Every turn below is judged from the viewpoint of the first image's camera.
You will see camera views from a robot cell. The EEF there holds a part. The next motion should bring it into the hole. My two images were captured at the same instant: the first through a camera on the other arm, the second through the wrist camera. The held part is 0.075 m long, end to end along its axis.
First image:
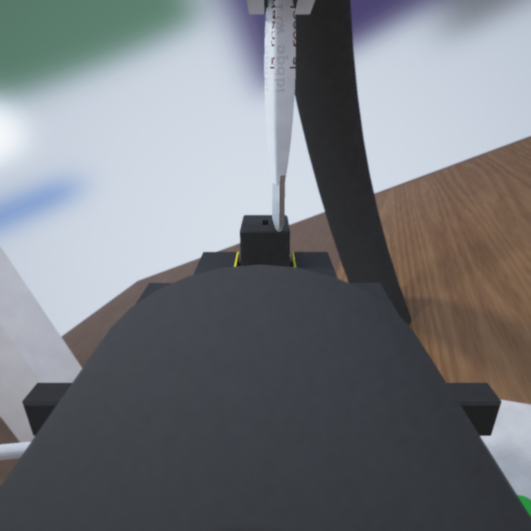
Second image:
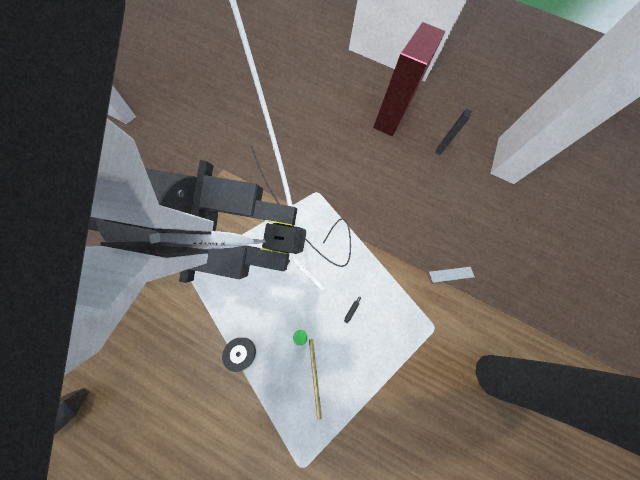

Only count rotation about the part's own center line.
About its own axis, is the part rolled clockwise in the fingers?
No
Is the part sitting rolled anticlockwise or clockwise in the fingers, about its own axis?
Anticlockwise
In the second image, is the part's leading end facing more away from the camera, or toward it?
Away
